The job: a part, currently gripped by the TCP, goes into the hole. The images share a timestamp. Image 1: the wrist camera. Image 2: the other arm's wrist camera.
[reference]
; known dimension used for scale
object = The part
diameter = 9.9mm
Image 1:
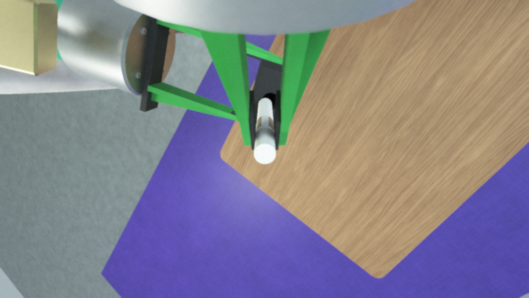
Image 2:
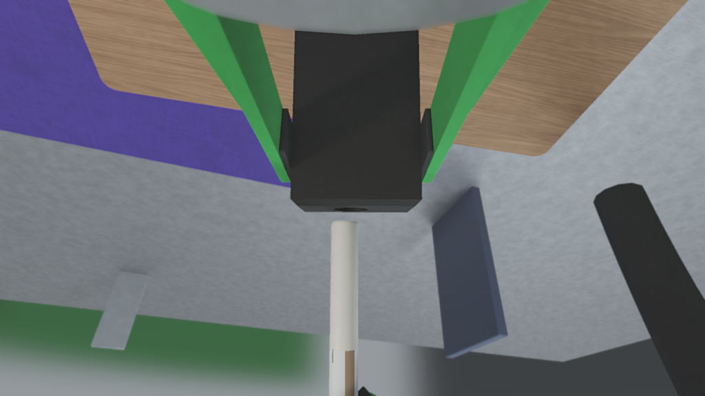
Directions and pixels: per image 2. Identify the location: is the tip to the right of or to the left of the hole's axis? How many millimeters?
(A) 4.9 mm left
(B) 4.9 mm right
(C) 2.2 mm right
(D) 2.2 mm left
D
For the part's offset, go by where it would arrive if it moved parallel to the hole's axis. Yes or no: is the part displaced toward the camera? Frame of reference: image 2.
Yes
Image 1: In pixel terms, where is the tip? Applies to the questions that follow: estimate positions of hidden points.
x=265, y=104
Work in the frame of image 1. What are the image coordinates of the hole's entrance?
x=270, y=101
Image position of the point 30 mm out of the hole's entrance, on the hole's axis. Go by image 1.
x=271, y=112
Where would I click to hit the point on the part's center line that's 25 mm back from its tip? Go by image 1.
x=265, y=114
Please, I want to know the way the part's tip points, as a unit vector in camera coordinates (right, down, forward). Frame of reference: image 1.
[0.00, -0.40, 0.92]
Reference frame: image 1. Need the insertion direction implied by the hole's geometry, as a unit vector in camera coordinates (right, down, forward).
[0.00, -0.40, 0.92]
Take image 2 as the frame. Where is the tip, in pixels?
x=344, y=221
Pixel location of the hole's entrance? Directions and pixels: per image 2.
x=350, y=209
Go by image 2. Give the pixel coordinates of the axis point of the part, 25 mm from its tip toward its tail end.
x=344, y=291
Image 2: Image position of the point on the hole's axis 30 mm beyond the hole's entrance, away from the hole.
x=350, y=290
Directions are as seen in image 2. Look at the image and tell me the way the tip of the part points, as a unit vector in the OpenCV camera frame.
[0.00, -0.99, 0.14]
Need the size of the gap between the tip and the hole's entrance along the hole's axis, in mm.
4.8
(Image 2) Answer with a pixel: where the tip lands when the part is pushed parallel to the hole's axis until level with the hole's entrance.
x=344, y=208
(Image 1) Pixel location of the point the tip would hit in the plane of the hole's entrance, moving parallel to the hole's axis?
x=265, y=102
